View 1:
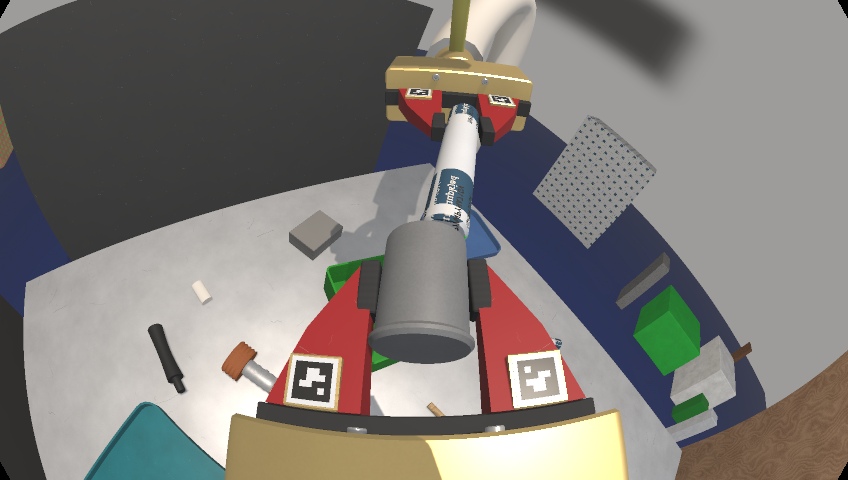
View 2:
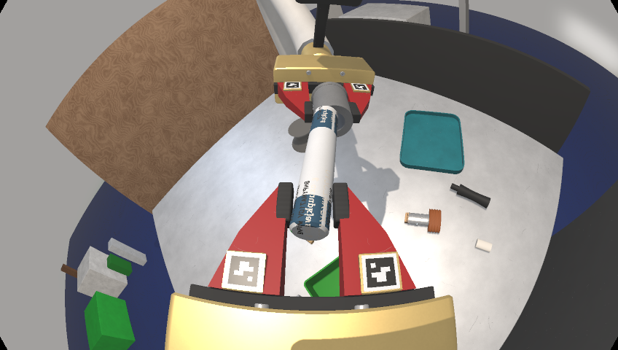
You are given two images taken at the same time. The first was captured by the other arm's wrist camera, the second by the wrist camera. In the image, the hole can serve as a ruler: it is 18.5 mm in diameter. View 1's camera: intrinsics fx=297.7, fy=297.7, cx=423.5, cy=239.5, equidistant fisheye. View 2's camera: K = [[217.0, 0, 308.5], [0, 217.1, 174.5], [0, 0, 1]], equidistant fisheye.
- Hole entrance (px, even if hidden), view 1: [426, 247]
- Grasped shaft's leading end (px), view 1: [443, 233]
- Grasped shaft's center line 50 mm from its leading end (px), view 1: [457, 157]
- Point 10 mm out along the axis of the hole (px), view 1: [427, 228]
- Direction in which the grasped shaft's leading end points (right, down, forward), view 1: [-0.18, 0.76, -0.62]
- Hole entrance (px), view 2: [333, 122]
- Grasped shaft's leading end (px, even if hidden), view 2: [325, 115]
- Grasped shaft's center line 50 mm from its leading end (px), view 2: [319, 161]
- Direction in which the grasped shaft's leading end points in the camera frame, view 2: [0.13, -0.74, 0.66]
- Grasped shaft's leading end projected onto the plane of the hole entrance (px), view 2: [325, 114]
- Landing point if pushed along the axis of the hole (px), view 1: [443, 235]
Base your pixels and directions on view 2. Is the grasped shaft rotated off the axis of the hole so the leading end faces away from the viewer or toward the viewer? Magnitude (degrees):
Away, 1°
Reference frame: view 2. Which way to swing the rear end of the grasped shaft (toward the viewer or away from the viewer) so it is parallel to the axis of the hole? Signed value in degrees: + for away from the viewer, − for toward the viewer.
1
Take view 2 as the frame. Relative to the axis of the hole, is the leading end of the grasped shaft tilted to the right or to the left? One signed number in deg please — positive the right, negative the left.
8
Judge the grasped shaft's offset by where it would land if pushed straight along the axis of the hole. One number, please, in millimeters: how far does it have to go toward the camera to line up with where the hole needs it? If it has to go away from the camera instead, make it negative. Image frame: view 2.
-8 mm
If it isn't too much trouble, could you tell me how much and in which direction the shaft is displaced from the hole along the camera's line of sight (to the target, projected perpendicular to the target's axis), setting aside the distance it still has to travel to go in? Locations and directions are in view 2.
8 mm toward the camera
